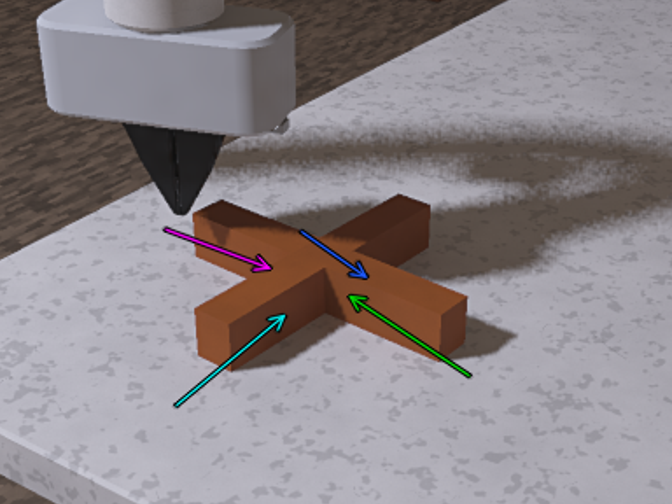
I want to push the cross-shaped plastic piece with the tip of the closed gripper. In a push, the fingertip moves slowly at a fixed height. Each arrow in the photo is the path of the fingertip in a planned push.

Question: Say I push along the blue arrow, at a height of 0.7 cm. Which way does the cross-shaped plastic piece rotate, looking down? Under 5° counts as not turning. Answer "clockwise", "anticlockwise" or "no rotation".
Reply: clockwise
